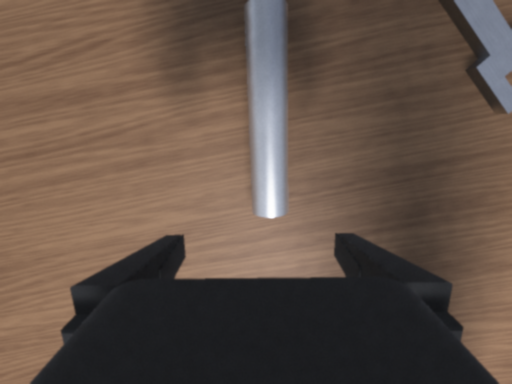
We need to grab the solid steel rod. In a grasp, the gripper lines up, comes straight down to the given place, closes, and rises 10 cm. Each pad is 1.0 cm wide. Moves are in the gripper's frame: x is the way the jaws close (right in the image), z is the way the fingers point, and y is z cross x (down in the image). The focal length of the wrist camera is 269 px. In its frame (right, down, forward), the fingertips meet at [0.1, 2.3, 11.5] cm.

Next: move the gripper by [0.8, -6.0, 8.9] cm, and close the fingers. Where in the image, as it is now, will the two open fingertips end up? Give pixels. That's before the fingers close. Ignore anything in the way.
[223, 109] and [315, 108]

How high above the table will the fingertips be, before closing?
1.1 cm

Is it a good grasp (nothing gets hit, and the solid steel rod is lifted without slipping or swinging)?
Yes

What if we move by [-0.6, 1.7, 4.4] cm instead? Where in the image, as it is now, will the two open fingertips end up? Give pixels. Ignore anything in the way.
[197, 238] and [303, 237]

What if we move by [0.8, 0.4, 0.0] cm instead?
[204, 253] and [352, 252]
